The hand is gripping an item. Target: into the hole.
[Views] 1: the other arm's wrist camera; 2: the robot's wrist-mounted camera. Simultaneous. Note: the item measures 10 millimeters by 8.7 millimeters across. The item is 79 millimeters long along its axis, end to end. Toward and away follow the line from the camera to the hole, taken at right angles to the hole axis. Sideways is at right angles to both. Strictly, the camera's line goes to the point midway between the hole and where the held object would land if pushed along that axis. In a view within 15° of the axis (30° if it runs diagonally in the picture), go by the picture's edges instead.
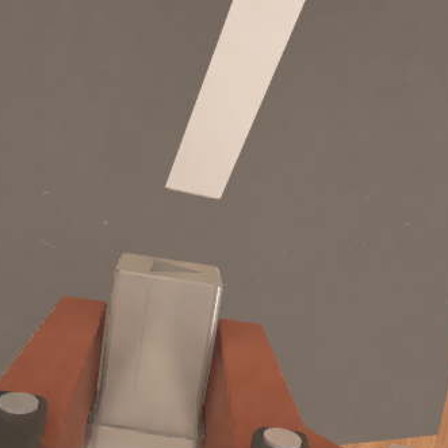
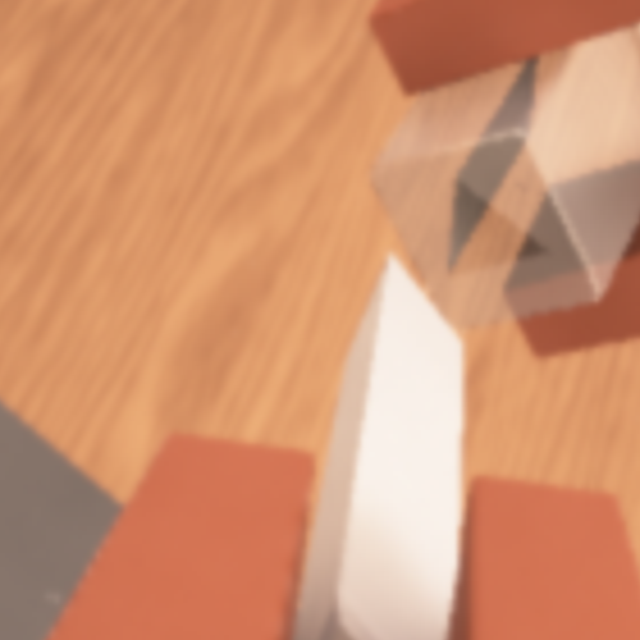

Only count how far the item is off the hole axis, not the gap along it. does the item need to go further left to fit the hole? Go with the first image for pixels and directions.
yes
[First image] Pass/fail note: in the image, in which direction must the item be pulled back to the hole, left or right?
Left
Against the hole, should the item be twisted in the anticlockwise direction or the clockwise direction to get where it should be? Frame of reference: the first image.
anticlockwise
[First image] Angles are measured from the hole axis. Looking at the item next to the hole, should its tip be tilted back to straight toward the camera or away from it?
Its tip should be tilted back toward the camera.
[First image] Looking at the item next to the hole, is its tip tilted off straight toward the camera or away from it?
Its tip is tilted off away from the camera.
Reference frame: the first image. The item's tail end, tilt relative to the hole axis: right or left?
right
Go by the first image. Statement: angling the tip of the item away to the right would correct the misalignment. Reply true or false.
true
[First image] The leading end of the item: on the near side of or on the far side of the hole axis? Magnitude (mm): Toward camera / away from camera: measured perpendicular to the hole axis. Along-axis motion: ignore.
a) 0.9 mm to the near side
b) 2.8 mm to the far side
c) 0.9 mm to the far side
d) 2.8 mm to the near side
b
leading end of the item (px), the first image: (189, 186)
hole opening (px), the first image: (169, 267)
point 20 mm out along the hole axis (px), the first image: (187, 150)
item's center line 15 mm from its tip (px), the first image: (219, 108)
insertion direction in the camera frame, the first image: [-0.15, 0.95, 0.27]
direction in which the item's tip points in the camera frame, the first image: [-0.32, 0.71, 0.63]
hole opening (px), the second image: (484, 236)
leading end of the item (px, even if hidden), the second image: (400, 317)
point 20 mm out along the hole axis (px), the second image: (410, 363)
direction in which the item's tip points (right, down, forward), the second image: [-0.01, -0.35, 0.94]
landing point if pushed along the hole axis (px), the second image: (452, 230)
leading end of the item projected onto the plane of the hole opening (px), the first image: (177, 265)
